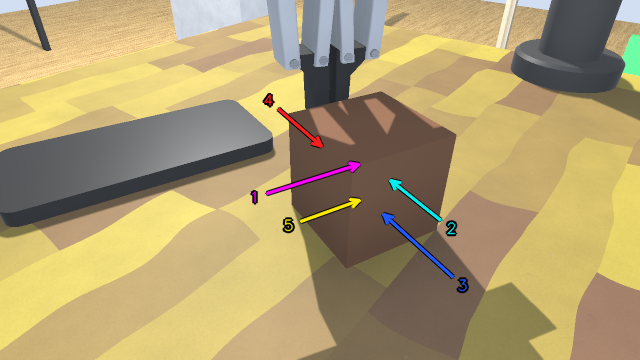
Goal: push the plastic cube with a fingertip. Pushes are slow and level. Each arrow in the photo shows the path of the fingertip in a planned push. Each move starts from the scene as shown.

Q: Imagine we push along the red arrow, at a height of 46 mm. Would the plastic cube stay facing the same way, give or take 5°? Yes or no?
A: No

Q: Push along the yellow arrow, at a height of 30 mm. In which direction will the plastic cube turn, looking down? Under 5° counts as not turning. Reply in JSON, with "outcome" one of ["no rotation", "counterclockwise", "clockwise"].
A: {"outcome": "counterclockwise"}

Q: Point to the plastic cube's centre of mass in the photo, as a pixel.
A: [365, 173]
